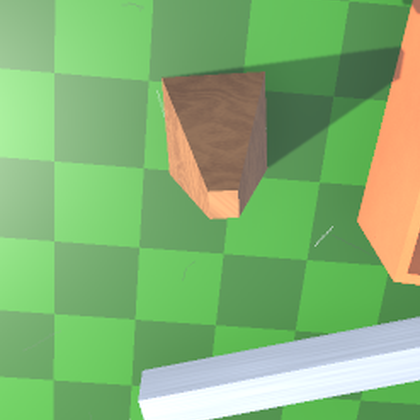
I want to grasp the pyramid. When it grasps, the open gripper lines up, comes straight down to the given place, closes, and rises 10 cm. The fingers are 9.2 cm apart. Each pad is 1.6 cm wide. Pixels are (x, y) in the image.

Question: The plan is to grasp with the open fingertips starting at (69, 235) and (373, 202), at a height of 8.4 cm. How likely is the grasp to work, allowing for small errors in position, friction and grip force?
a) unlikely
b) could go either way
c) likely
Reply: b
